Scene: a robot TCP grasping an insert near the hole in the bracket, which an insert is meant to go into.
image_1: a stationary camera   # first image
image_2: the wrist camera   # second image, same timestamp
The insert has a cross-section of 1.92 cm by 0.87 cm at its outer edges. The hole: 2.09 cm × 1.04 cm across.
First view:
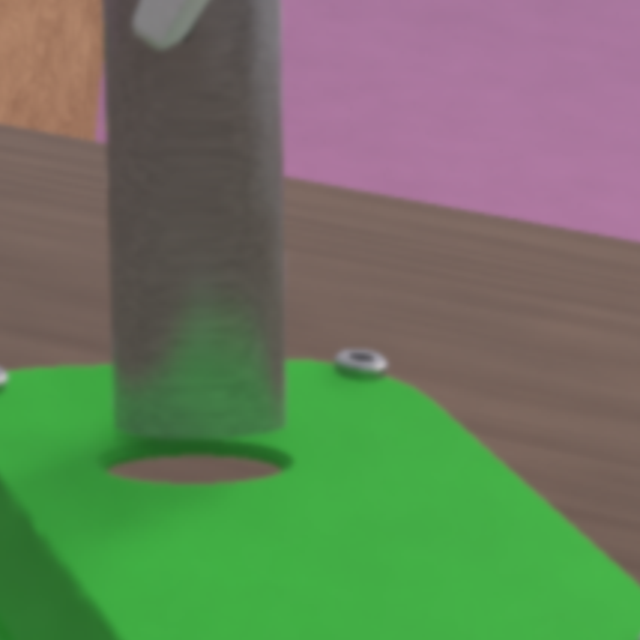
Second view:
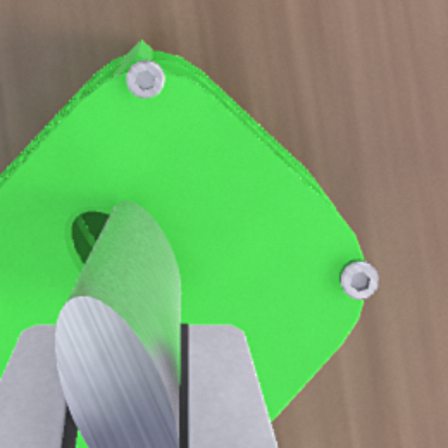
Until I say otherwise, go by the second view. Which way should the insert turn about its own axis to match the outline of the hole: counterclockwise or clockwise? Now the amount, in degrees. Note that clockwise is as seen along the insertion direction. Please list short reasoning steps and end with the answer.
Across its leading end, its midline runs from (121, 269) to (170, 245)
Matched to the hole, that would run from (126, 278) to (164, 236)
So it's rolled about 21° clockwise
=> counterclockwise, 21°

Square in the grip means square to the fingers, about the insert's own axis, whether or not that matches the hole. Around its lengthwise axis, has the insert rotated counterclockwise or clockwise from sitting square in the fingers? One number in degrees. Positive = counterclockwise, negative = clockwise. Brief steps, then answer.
Across its leading end, its midline runs from (121, 269) to (170, 245)
Square in the fingers, that would run from (118, 257) to (172, 257)
So it's rolled about 26° counterclockwise
=> 26

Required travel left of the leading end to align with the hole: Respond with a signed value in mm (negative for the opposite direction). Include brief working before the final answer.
Leading end at (145, 257), hole at (122, 262)
Gap along the axis ≈ 2.7 mm
Pushed straight in, it lands at (145, 252)
Its miss has a component of 22.4 px right
Scale that way ≈ 6.16 px/mm
Offset = 22.4 / 6.16 = 3.6 mm
=> 3.6

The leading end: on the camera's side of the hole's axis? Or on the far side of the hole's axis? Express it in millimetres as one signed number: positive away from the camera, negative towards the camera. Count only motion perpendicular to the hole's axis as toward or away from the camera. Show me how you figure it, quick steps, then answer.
The second view: leading end at (145, 257), hole at (122, 262)
The first view: leading end at (199, 425), hole at (195, 461)
Let g be the gap along the axis, d the offset away from the second view's camera, and s the offset to the right in the second view
s ≈ 3.6 mm
In the second view it looks -1.1 mm out along the axis: 0.3 g + 0.95 d - 0.04 s = -1.1
In the first view it looks 4.1 mm out along the axis: 0.93 g - 0.18 d + 0.33 s = 4.1
Solving: g = 2.8 mm, d = -1.9 mm
=> -1.9

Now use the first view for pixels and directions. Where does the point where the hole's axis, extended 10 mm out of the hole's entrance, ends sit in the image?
(204, 376)

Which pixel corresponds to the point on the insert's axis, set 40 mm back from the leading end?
(193, 74)

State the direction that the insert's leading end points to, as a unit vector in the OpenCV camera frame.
[0.04, 0.97, 0.26]

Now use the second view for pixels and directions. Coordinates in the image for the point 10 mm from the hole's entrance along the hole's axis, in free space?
(120, 283)

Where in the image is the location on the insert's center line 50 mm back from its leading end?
(127, 346)

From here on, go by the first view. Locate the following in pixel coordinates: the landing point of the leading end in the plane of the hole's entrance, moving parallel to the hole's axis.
(197, 447)

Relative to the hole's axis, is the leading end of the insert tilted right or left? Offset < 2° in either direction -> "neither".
right

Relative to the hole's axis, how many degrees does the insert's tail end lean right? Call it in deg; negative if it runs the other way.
-7
